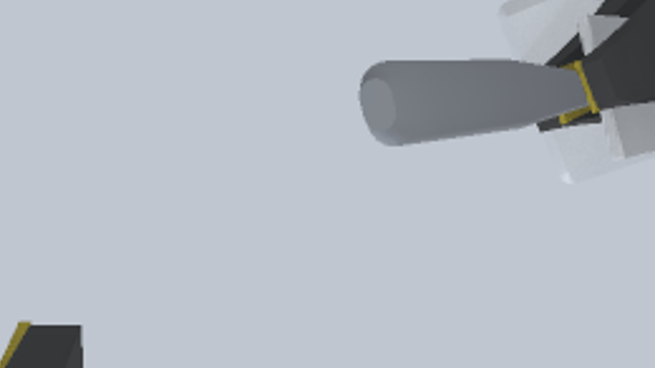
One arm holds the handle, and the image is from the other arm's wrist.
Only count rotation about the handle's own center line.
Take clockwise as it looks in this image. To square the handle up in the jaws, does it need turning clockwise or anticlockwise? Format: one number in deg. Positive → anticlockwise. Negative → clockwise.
5
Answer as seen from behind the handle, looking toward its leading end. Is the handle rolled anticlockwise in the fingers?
yes
